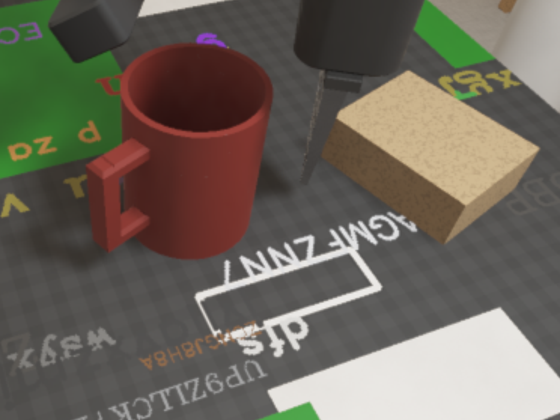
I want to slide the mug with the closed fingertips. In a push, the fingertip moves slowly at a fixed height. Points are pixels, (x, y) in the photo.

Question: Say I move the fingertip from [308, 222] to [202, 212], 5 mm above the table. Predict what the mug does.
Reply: It slides along with almost no turn.
